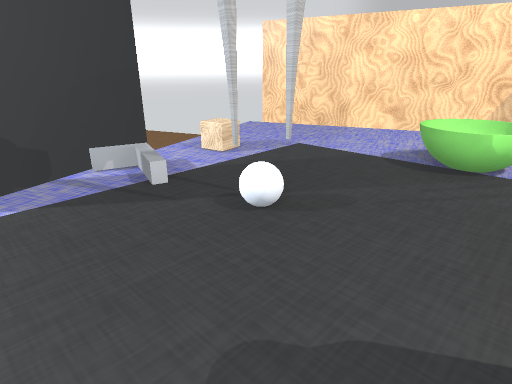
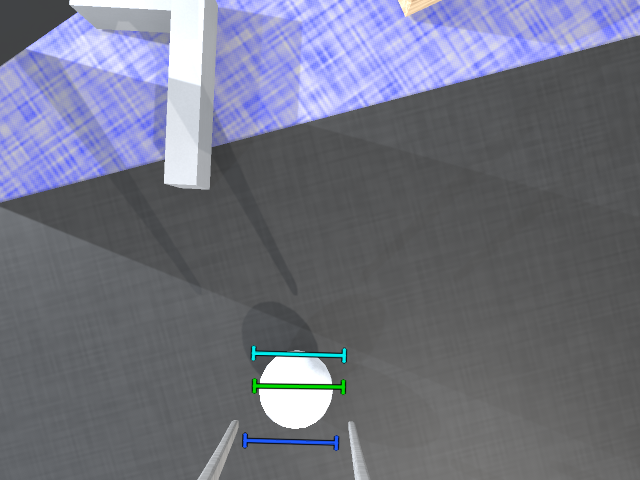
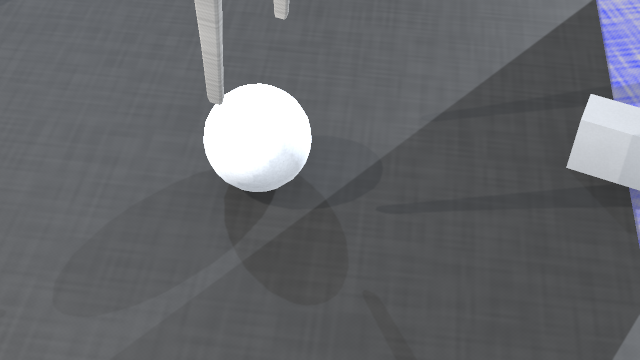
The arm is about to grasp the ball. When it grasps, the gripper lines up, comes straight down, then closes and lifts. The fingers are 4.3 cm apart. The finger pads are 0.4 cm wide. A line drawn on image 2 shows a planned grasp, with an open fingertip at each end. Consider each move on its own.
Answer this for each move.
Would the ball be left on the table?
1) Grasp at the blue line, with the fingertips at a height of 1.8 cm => Yes
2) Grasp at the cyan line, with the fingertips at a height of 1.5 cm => Yes
